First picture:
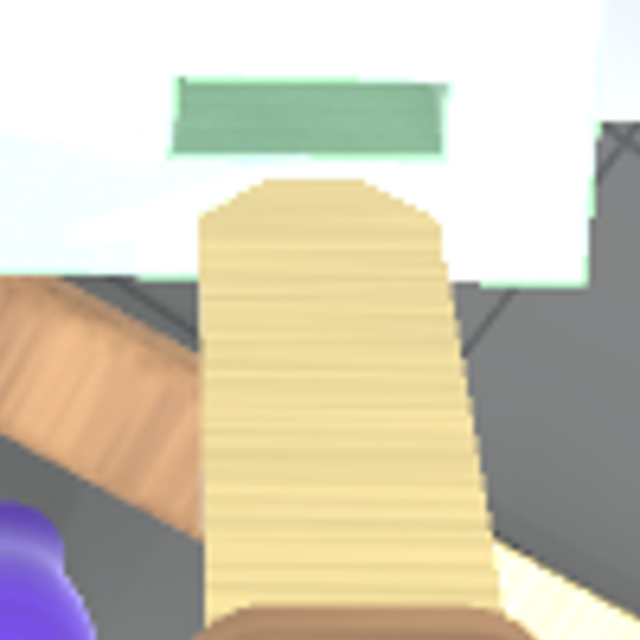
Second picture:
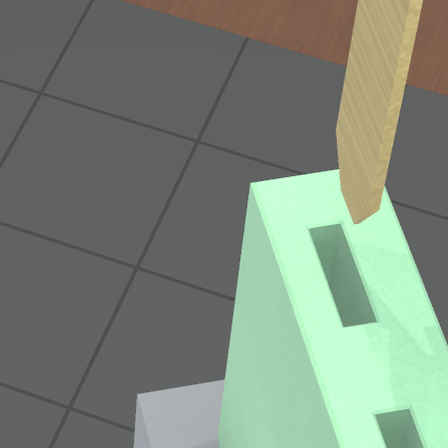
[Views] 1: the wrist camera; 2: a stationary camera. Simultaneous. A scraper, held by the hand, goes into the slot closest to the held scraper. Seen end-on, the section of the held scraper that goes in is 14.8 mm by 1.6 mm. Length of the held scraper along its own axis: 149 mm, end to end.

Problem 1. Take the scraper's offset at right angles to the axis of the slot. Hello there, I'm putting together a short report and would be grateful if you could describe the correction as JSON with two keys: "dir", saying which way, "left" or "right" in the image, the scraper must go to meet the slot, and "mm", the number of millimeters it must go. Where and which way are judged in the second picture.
{"dir": "right", "mm": 0.8}
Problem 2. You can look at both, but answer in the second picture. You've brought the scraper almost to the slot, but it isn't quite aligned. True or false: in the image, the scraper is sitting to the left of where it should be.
True
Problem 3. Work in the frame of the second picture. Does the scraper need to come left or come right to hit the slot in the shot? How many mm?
Right, 0.8 mm
